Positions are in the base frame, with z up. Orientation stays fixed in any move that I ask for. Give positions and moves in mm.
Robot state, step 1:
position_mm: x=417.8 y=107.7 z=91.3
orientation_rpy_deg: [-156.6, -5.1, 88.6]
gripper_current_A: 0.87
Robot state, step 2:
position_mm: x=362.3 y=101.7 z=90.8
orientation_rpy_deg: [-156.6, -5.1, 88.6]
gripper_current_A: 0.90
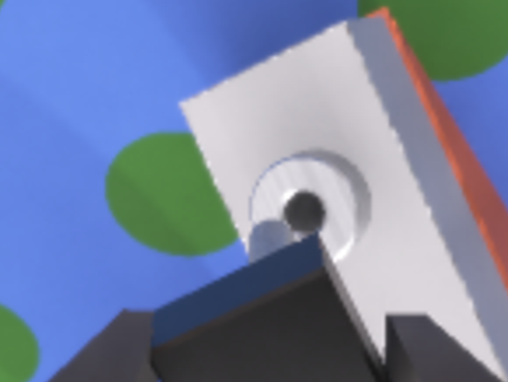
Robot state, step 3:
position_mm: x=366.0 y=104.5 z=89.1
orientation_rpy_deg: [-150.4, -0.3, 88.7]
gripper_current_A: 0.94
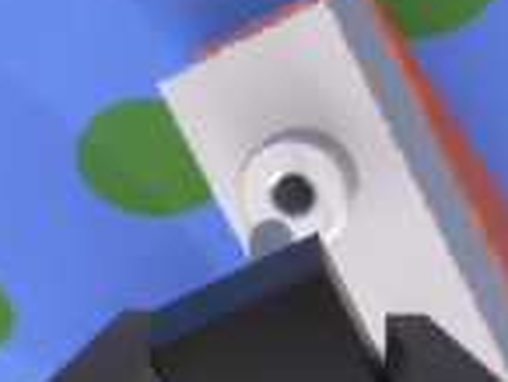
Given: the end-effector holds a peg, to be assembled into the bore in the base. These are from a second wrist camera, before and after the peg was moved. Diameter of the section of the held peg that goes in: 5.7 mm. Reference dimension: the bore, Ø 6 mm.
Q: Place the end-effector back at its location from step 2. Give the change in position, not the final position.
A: x=-3.7 y=-2.8 z=1.7

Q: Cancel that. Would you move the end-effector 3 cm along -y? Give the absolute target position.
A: x=366.0 y=74.5 z=89.1
